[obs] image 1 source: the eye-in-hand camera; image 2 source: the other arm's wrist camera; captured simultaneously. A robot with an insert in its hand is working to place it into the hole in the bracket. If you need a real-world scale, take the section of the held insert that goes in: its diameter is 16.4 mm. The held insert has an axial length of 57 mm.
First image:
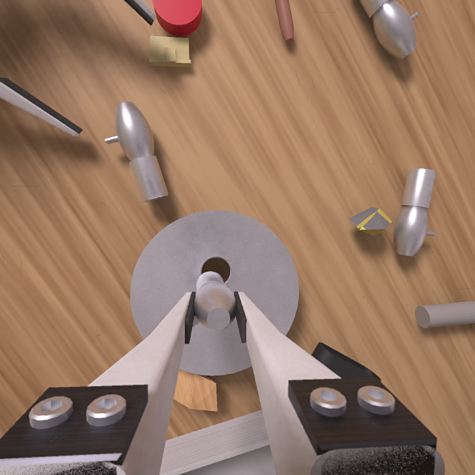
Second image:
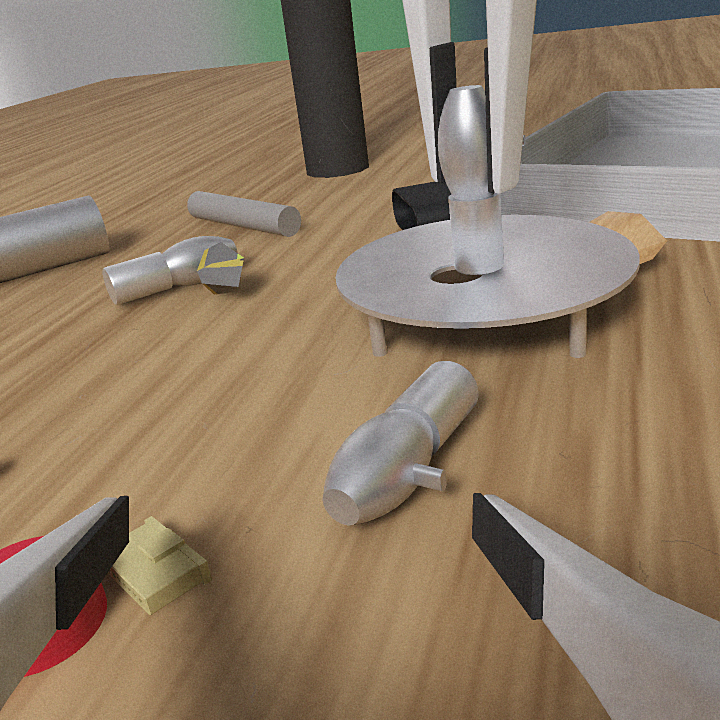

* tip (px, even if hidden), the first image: [210, 284]
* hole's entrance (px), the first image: [216, 272]
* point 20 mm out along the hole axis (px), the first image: [217, 279]
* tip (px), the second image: [479, 266]
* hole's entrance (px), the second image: [456, 273]
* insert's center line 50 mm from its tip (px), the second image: [467, 112]
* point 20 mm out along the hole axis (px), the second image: [452, 214]
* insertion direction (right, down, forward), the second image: [0.12, 0.89, 0.45]
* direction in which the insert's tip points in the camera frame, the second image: [0.14, 0.90, 0.41]
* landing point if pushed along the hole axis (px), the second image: [479, 268]
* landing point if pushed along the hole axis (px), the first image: [210, 284]

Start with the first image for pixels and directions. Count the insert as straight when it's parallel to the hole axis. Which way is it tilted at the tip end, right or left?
left

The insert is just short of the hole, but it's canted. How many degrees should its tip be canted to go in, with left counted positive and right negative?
-2°

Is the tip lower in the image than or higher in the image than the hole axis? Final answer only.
lower

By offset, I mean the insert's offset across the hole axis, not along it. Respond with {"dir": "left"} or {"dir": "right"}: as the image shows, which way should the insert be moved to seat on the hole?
{"dir": "right"}

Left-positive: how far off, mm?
3.6 mm

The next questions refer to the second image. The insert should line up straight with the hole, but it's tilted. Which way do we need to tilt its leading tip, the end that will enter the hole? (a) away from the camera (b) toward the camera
a
